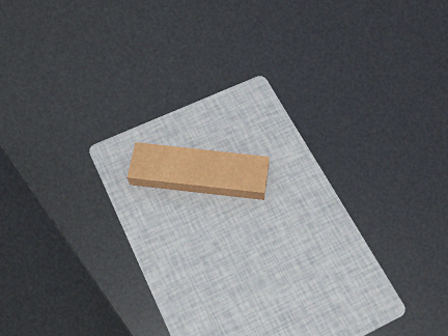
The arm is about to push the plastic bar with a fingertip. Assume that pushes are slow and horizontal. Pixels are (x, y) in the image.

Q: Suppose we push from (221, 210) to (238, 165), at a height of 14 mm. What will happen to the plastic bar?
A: It slides, and turns counterclockwise by about 30° (seen from above).
